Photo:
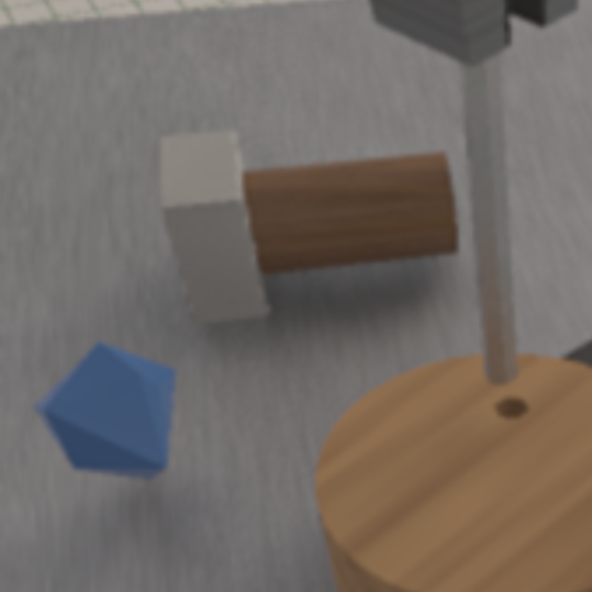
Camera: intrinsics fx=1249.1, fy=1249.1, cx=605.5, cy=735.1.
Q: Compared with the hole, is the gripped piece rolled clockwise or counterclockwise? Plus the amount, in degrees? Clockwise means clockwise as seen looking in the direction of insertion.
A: Can't tell exactly from this view: probably between 31° clockwise and 7° counterclockwise. A closer look or another angle would help.
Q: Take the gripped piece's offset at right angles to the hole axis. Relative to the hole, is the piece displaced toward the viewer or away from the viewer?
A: Away from the viewer
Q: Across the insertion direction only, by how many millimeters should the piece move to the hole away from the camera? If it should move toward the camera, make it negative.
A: -1 mm
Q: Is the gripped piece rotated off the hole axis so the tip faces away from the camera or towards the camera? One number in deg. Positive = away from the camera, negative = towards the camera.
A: 1
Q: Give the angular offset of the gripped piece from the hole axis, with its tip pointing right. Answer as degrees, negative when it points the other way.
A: 1
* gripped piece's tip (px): [501, 376]
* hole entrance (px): [511, 407]
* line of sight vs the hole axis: 51°
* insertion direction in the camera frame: [-0.02, 0.59, 0.81]
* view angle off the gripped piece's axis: 51°
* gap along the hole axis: 5 mm
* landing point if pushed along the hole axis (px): [502, 402]
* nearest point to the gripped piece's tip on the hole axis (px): [510, 381]
